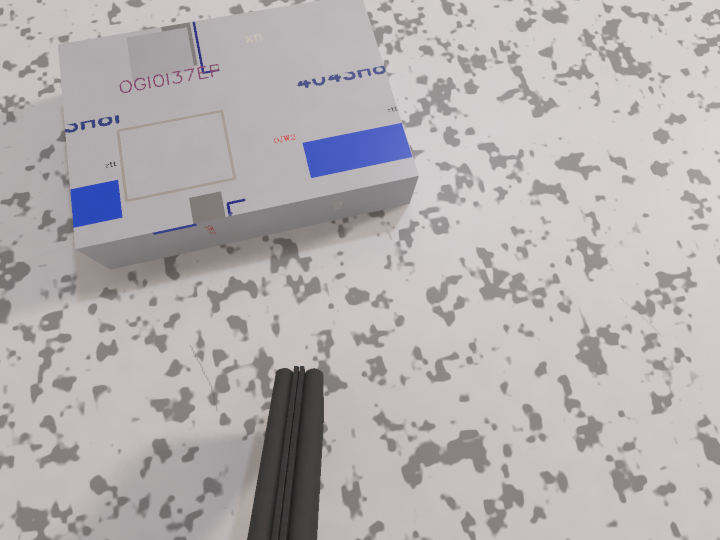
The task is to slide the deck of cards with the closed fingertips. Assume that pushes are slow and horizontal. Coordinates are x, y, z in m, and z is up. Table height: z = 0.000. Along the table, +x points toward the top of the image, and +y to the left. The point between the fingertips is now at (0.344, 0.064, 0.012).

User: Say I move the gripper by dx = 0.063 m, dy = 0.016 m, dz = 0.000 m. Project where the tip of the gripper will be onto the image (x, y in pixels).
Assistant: (250, 155)

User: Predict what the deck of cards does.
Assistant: It slides along with almost no turn.
